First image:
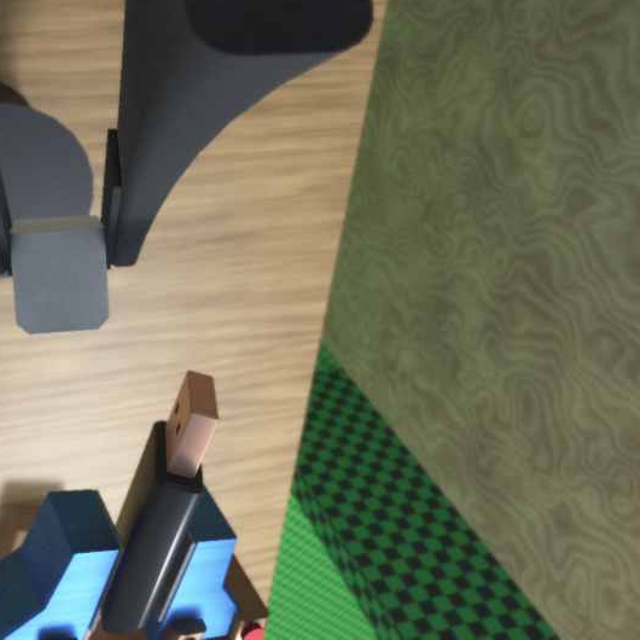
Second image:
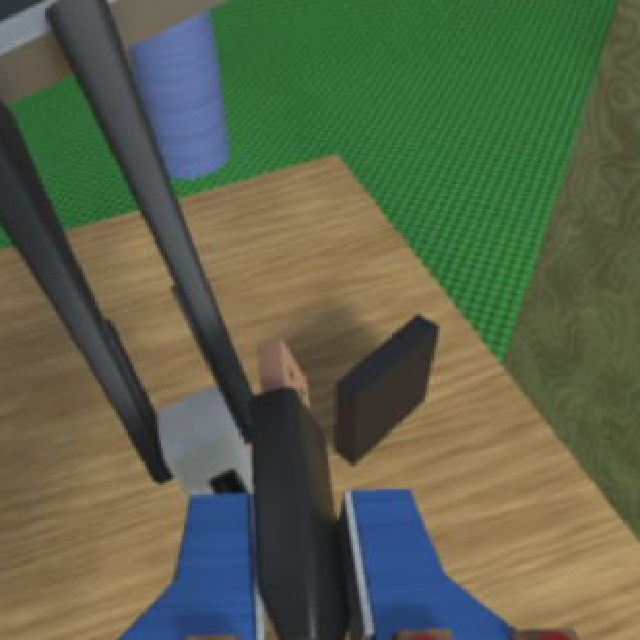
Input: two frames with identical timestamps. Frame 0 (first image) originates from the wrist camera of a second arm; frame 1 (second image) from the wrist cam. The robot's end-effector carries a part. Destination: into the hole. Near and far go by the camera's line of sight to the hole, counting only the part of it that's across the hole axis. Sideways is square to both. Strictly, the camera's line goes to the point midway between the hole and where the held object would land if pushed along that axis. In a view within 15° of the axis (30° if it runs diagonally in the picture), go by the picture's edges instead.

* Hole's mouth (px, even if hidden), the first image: (68, 313)
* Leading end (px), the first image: (202, 392)
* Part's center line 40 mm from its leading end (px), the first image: (129, 575)
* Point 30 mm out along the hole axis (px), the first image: (78, 465)
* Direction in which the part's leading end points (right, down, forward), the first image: [0.30, -0.86, -0.42]
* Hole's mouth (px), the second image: (233, 497)
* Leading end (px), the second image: (282, 362)
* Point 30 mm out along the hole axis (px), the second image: (271, 607)
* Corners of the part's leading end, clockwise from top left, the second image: (257, 345), (281, 337), (305, 378), (282, 385)
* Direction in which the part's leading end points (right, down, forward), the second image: [-0.02, -0.74, 0.67]
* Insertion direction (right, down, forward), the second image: [-0.20, -0.41, 0.89]
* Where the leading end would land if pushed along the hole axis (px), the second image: (270, 344)
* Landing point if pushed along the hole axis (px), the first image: (201, 343)
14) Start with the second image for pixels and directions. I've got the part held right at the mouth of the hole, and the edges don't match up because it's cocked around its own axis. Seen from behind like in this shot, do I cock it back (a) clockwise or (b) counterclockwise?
a
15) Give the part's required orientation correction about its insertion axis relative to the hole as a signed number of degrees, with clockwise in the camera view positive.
4.7°
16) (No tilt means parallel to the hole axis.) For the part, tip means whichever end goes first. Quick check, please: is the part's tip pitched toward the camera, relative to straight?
Yes
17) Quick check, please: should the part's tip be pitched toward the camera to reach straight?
No
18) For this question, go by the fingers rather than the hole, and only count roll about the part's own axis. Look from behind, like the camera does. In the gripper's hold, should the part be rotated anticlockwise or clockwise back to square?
It should be rotated clockwise by 23.4 degrees.
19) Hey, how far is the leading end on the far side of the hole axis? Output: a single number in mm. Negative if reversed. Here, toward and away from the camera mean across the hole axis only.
-29.4
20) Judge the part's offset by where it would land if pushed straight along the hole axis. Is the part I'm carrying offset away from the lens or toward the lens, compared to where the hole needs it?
It's offset toward the lens.
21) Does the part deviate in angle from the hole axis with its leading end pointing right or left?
Right
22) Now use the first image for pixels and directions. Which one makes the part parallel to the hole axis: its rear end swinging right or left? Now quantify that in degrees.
Right, 19.3°
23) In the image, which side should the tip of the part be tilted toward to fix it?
Left
